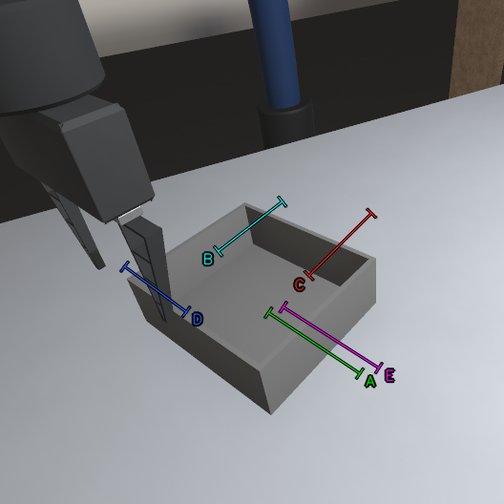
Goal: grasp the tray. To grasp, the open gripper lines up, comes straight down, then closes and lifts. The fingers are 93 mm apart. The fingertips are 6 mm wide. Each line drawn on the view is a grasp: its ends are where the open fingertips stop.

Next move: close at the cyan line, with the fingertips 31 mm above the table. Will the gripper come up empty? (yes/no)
no
